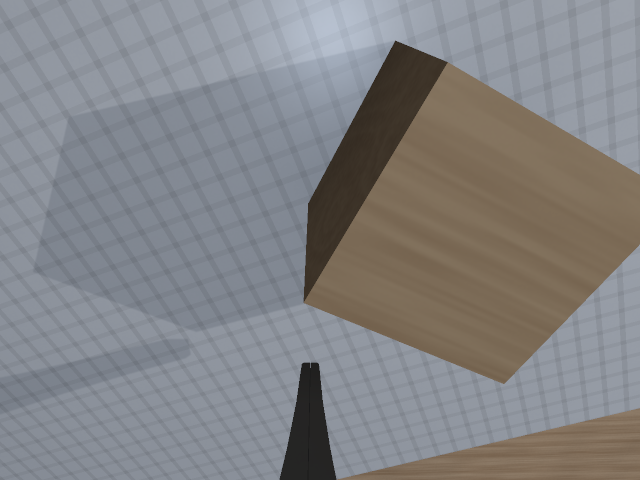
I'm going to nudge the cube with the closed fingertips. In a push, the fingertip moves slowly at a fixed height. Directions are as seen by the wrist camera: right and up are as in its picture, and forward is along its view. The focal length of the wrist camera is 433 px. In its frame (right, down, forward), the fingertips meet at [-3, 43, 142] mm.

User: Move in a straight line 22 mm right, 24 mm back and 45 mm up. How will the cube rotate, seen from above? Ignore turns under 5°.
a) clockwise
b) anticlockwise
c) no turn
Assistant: a

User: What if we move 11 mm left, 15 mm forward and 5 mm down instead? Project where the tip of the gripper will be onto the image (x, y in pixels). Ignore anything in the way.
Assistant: [279, 373]

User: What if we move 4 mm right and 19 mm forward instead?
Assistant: [323, 355]

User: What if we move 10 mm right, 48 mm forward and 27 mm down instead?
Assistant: [335, 399]

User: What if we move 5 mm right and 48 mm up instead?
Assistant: [324, 225]
